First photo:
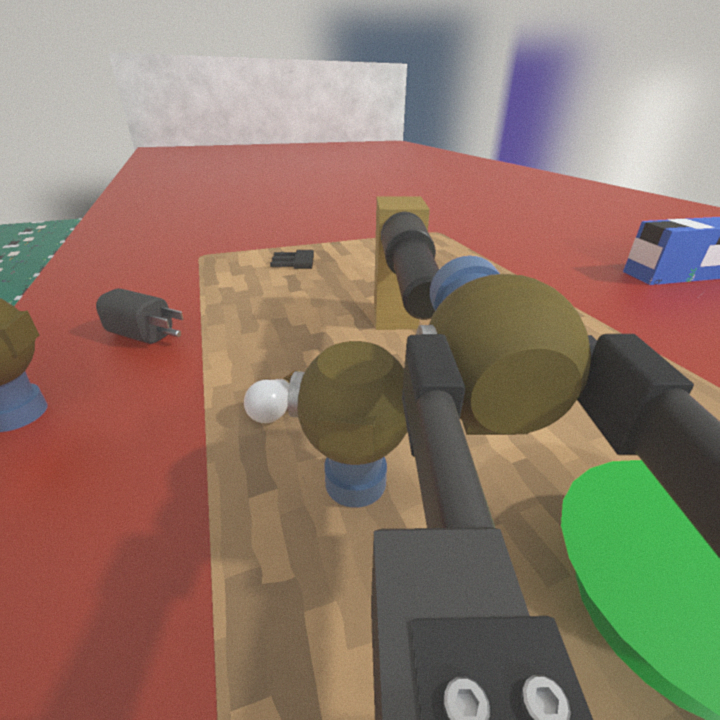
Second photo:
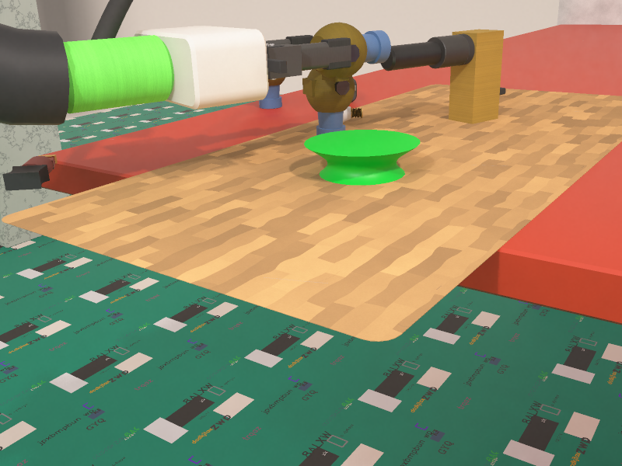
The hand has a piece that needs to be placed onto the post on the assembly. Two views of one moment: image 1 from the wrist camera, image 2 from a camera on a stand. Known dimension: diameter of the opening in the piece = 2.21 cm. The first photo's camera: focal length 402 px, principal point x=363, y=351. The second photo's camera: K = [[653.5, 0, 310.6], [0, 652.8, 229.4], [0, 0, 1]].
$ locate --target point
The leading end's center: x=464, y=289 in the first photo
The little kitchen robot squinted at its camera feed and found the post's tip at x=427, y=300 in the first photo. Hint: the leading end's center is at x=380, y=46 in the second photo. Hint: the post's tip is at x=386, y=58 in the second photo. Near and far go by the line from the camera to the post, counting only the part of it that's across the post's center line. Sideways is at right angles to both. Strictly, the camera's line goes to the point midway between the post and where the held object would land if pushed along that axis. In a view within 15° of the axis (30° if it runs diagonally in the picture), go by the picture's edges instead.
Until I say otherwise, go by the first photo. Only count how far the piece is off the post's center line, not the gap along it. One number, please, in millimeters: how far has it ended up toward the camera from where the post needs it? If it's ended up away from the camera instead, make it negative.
+5.8 mm
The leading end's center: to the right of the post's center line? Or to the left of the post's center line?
right
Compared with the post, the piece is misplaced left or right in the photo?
Right
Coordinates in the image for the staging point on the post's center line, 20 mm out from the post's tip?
x=434, y=321
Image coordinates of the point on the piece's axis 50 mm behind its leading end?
x=504, y=358
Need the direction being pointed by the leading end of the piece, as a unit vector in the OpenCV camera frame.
[-0.02, -0.54, 0.84]
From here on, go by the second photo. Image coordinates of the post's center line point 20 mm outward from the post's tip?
x=369, y=60
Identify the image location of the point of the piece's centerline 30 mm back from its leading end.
x=353, y=49
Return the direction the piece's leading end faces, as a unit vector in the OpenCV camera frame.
[0.81, -0.23, 0.53]
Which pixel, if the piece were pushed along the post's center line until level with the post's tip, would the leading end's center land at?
x=394, y=45
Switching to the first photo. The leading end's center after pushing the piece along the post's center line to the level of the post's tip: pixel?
x=455, y=273
